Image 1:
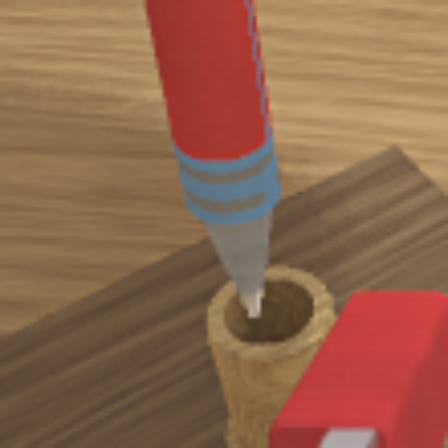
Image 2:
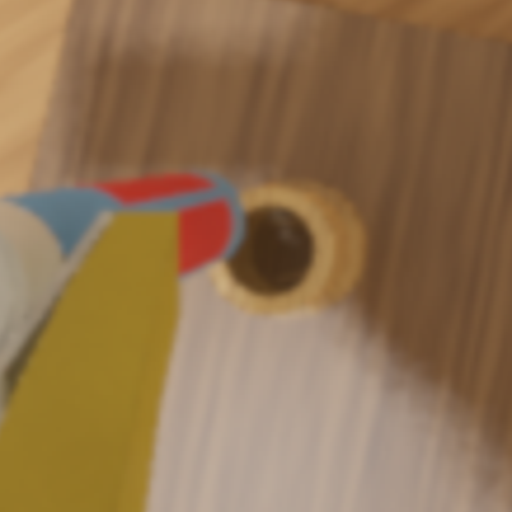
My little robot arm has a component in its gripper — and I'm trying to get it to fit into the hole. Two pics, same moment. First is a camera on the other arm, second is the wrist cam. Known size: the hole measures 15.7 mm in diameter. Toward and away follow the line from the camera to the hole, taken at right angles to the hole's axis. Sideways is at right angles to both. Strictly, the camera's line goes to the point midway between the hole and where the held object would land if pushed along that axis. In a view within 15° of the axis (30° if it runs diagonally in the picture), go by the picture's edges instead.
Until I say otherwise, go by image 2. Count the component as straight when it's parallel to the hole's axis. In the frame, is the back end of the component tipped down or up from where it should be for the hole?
down
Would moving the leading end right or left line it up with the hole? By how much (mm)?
right, 6.2 mm
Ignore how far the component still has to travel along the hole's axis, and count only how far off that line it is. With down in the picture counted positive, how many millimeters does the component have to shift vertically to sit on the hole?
6.6 mm
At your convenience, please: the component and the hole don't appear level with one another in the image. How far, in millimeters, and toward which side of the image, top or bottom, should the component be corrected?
Toward the bottom, 6.6 mm
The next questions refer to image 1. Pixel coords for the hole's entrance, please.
x=269, y=310
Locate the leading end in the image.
x=254, y=314
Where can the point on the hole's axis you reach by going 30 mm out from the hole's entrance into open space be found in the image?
x=239, y=189
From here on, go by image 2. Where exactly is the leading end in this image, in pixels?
x=225, y=211
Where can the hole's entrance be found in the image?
x=269, y=250
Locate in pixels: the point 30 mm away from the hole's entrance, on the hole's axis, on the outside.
x=244, y=253
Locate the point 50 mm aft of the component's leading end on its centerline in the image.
x=168, y=227
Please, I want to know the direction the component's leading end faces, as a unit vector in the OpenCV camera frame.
[-0.01, 0.07, 1.00]
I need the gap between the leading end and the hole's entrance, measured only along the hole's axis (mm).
9.4 mm
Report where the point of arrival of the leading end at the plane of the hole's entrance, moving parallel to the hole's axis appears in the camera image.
x=233, y=211
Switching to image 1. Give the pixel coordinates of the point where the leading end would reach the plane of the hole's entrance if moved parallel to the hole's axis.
x=263, y=350
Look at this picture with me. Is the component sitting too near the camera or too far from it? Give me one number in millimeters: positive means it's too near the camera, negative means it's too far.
+8.7 mm
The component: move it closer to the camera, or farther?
Farther
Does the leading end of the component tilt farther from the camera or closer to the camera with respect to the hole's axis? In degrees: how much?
closer, 2 deg
